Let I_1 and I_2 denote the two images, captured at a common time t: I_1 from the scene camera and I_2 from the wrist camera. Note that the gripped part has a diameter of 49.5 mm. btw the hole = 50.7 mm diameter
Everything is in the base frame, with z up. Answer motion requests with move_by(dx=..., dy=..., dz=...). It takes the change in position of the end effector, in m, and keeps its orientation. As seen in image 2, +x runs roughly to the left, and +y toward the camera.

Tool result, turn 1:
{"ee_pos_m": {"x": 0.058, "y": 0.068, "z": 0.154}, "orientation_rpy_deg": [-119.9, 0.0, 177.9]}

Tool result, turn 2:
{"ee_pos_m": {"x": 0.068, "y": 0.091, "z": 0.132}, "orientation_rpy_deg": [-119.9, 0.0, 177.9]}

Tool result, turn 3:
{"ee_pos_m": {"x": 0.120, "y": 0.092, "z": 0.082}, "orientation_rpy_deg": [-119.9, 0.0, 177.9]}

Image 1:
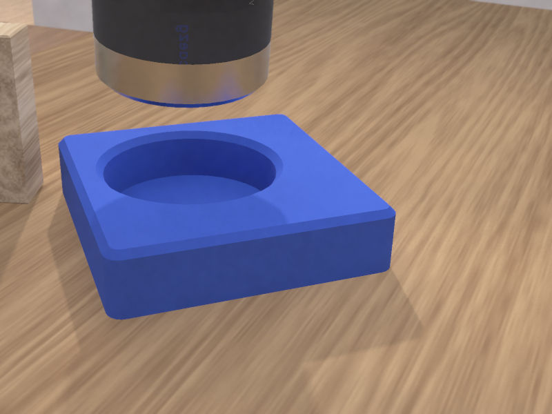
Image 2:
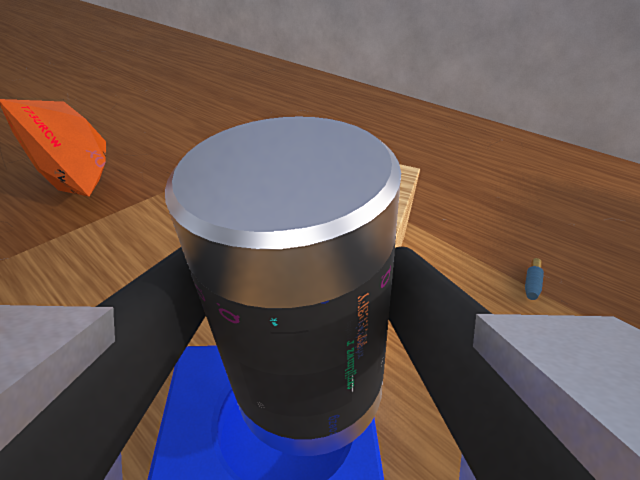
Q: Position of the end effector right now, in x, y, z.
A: {"x": 0.120, "y": 0.092, "z": 0.082}
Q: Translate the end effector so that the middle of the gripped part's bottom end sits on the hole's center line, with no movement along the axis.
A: move_by(dx=0.009, dy=-0.001, dz=0.000)
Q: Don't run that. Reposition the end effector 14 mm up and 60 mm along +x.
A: move_by(dx=0.060, dy=0.000, dz=0.014)
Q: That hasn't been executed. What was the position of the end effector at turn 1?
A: {"x": 0.058, "y": 0.068, "z": 0.154}
